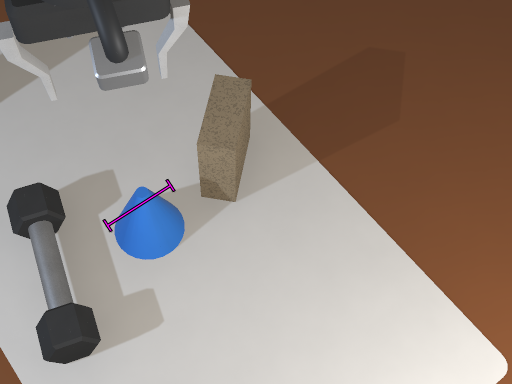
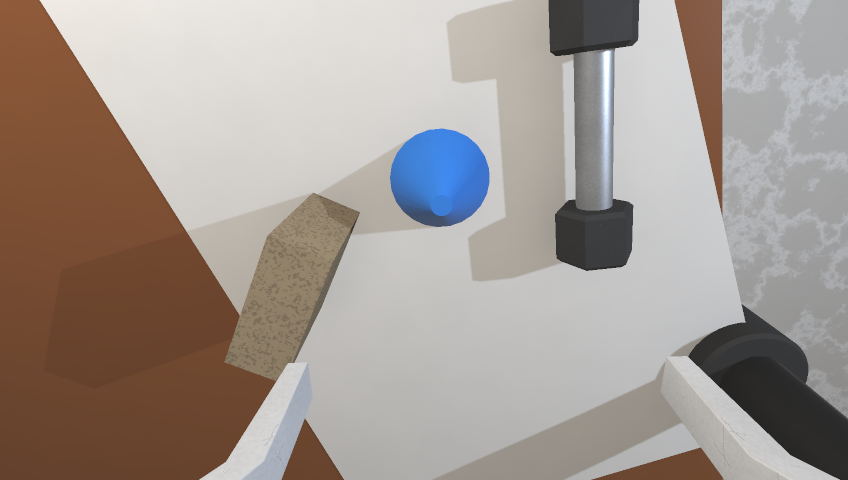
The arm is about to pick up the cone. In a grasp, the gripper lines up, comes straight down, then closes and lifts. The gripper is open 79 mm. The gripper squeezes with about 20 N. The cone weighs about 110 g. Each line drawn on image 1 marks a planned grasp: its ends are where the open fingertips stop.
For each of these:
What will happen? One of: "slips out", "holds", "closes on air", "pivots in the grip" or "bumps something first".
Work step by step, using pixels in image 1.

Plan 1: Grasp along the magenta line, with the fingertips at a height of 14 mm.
Open fingertips: (107, 225) and (170, 185)
Way in: clear.
The fingers overlap it by 33 mm from their tips.
They meet a corner or a slope.
That's too steep for friction to hold.
Answer: slips out
